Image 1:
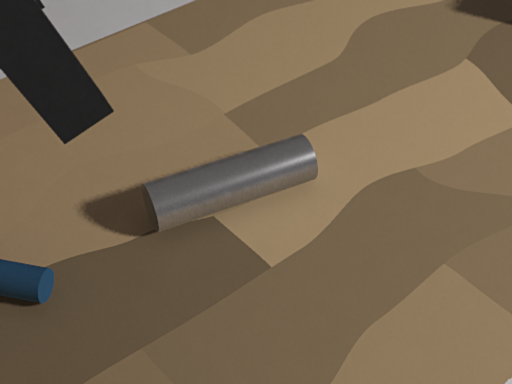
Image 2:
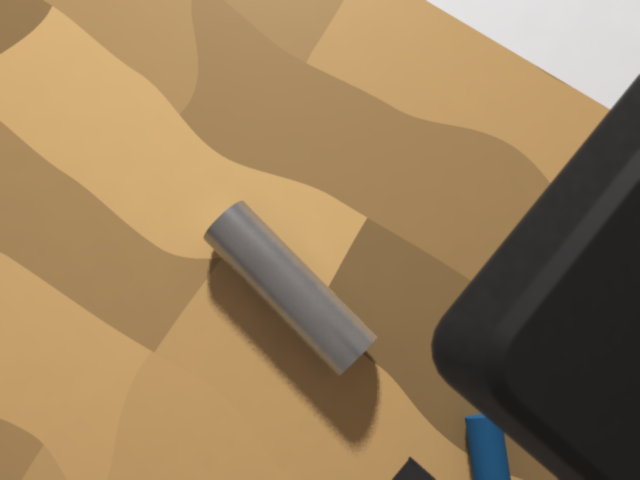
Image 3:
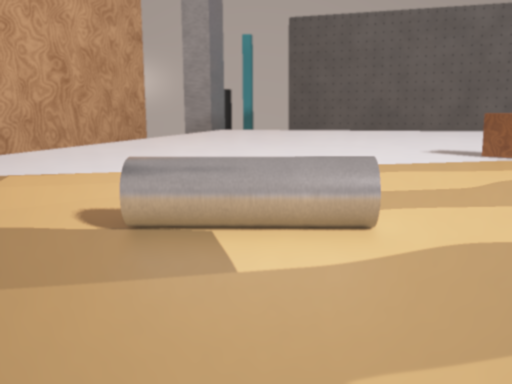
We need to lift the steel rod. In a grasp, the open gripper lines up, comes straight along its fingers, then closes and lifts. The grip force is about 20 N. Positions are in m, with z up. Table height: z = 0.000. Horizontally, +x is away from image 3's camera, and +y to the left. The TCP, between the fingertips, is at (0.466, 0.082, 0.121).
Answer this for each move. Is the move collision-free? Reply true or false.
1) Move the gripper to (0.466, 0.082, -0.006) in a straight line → false
